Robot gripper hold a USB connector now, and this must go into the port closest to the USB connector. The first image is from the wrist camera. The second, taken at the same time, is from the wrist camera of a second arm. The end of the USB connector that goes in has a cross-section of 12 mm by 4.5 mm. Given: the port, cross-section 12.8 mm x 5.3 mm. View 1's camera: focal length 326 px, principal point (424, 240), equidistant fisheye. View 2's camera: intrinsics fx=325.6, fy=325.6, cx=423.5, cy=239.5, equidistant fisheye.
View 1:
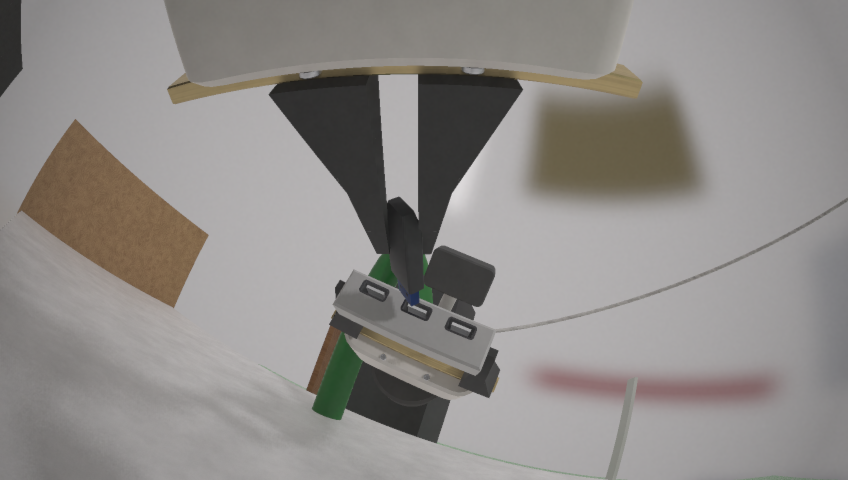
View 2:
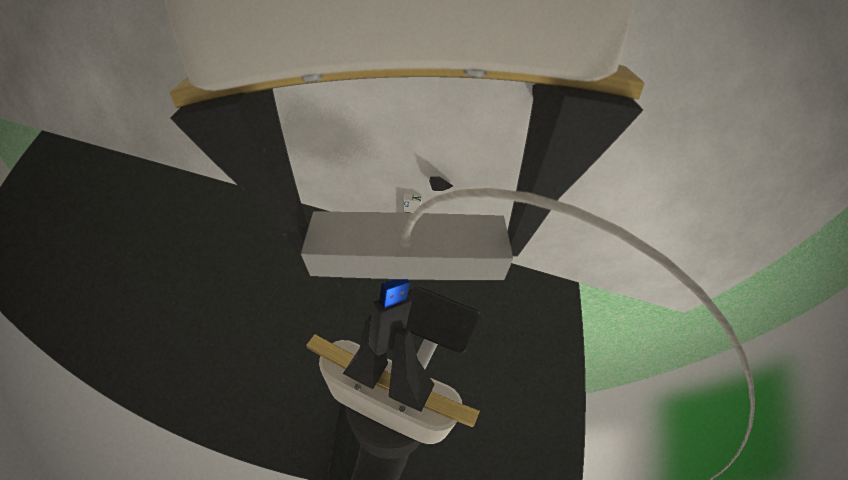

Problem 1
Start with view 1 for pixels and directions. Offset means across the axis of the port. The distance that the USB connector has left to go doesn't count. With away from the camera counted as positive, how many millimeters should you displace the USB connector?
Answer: -4 mm
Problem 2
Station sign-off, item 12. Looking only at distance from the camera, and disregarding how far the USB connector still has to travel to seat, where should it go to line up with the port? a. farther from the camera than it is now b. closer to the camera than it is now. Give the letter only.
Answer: b
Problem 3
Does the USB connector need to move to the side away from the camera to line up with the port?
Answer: No
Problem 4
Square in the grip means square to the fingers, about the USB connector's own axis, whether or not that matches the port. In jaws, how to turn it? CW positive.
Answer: +31°
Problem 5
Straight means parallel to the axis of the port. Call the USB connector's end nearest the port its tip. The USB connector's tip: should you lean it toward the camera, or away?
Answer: away
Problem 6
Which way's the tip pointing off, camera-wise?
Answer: Toward the camera.
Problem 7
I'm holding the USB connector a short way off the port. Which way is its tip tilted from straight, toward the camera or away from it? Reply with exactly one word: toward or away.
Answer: toward
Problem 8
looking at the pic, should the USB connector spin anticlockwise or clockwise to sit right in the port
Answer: anticlockwise
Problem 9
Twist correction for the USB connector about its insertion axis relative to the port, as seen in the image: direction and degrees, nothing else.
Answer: counterclockwise 34°
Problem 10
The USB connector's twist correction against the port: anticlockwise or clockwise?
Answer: The twist correction is anticlockwise.
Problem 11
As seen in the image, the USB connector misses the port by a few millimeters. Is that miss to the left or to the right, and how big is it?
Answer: To the left, 3 mm
